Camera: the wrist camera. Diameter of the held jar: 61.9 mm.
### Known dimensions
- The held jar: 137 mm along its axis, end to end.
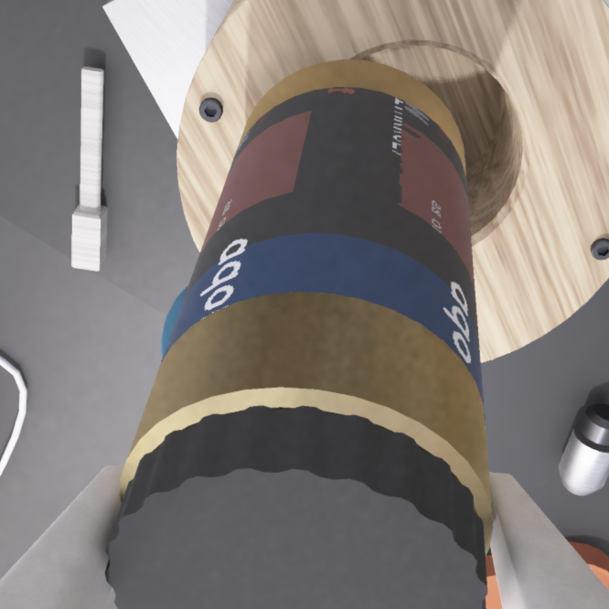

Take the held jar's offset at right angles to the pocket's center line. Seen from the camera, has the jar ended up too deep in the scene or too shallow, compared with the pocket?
Too shallow
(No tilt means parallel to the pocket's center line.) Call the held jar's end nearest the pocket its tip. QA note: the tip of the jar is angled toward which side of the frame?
Right
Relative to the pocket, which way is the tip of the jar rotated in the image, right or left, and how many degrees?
Right, 4 degrees
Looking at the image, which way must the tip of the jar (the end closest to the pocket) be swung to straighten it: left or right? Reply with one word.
left
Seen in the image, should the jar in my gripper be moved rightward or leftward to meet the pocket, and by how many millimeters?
Rightward, 16.5 mm
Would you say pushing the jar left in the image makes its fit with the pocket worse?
Yes
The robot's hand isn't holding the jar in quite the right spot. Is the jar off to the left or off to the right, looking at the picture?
It's off to the left.
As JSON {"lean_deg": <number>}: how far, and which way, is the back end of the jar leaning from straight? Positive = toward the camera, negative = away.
{"lean_deg": -6}
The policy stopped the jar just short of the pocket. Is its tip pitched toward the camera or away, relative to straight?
Its tip is pitched toward the camera.
